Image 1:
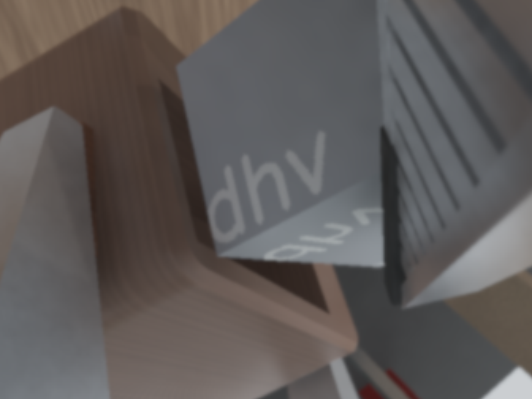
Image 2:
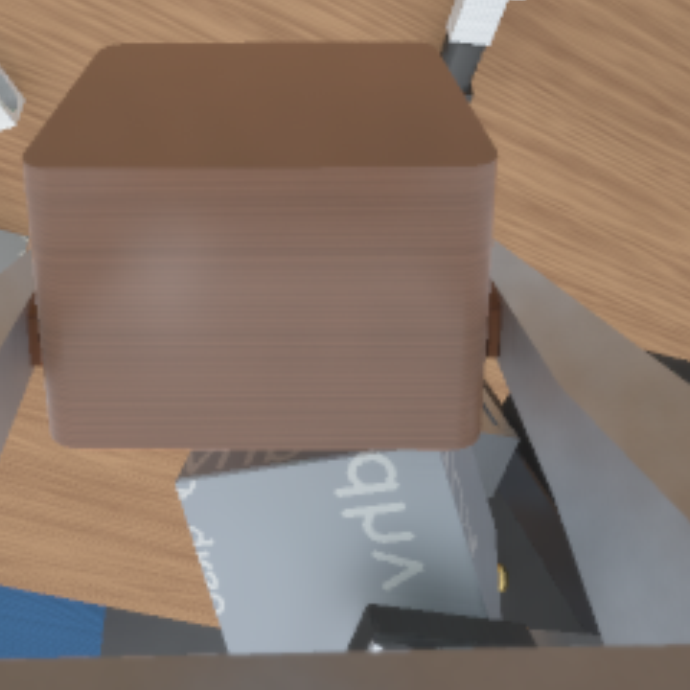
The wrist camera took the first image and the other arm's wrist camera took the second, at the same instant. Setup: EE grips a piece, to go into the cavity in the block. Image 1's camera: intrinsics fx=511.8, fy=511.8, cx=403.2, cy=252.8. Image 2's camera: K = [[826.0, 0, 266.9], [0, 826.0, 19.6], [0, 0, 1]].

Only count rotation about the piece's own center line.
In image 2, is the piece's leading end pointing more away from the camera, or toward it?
Toward
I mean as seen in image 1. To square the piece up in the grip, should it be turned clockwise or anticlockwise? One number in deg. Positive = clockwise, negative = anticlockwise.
22
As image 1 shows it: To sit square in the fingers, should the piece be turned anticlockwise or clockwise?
Clockwise
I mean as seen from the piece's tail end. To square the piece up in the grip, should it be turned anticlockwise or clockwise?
Clockwise
